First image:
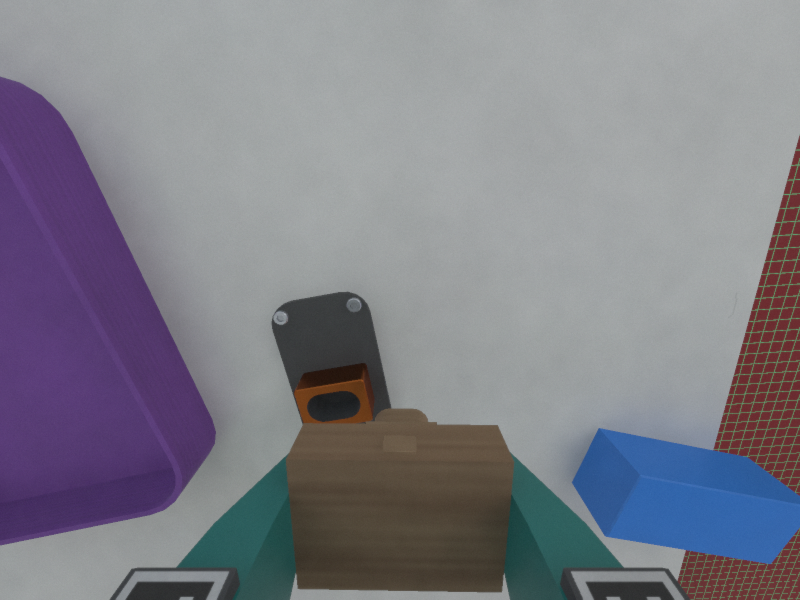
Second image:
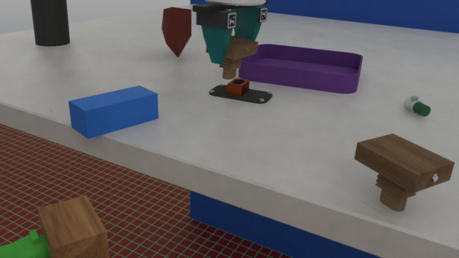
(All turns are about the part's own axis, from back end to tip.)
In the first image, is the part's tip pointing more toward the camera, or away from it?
away
